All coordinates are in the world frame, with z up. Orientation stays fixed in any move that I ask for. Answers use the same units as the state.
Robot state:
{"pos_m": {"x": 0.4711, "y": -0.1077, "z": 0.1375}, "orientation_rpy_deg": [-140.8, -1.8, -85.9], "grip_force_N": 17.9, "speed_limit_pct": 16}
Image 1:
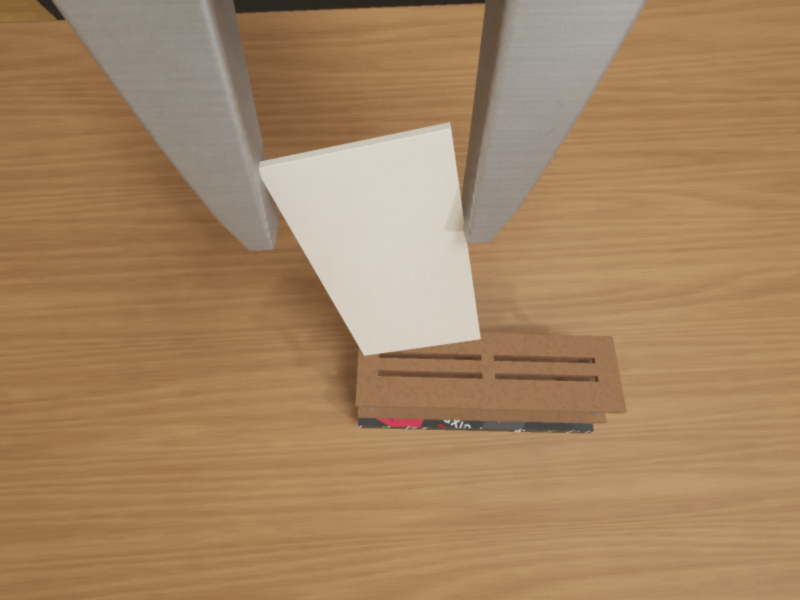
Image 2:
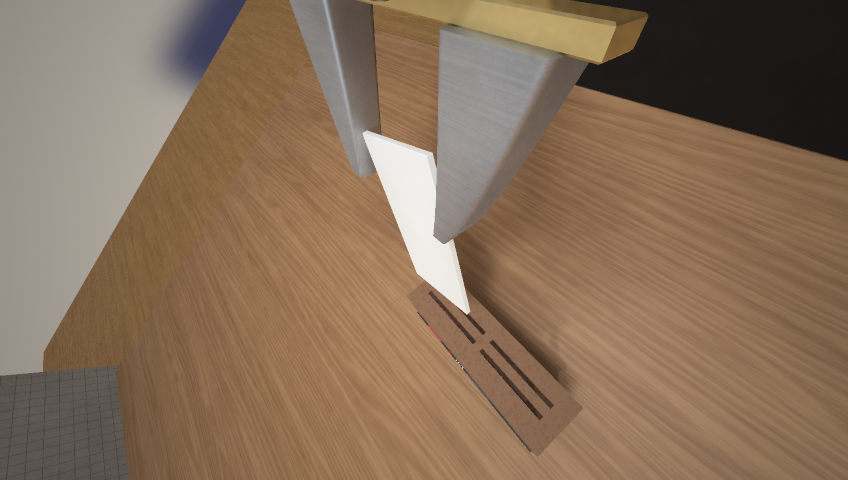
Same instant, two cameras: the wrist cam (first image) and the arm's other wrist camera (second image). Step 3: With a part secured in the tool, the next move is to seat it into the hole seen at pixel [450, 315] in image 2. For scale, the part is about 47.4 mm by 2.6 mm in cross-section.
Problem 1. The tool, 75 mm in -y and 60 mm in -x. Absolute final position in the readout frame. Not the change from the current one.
{"x": 0.4111, "y": -0.1827, "z": 0.1375}
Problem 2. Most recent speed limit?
16%
